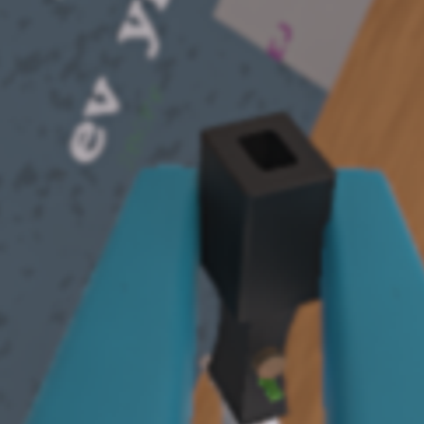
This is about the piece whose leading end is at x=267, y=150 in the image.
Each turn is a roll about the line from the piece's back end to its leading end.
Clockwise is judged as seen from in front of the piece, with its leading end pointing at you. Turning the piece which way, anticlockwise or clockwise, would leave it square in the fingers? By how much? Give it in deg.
26° clockwise
